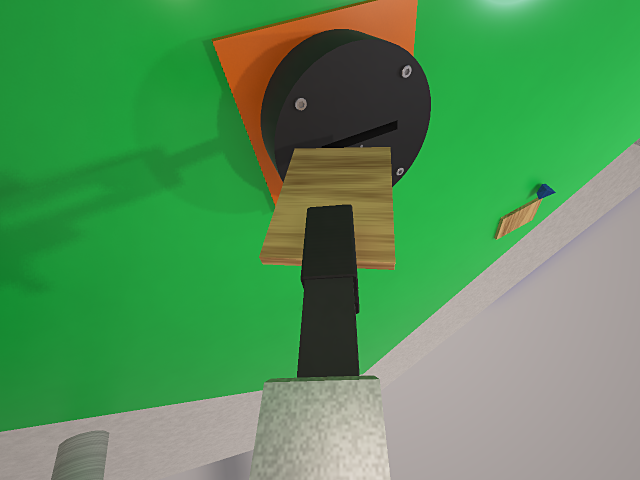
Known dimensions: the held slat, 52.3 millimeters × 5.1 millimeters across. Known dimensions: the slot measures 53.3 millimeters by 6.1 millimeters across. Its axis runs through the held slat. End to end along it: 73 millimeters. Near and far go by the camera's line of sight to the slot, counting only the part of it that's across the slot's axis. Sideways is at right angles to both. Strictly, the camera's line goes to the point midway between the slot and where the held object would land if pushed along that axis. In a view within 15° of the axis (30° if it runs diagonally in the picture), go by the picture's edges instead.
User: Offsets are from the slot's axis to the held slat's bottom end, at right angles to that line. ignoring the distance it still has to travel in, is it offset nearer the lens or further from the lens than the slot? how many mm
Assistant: nearer the lens, 18 mm
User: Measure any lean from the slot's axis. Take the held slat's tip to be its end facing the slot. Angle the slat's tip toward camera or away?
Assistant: toward
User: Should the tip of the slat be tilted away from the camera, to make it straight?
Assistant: No
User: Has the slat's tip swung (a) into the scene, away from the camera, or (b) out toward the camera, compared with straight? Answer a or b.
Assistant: a
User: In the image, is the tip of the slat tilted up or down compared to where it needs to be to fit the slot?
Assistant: up
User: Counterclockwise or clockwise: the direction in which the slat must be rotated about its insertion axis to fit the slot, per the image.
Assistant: counterclockwise
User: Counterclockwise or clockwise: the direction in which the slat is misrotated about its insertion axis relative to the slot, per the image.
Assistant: clockwise
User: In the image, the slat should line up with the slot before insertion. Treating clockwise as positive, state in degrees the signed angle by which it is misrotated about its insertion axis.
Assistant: +1.7°
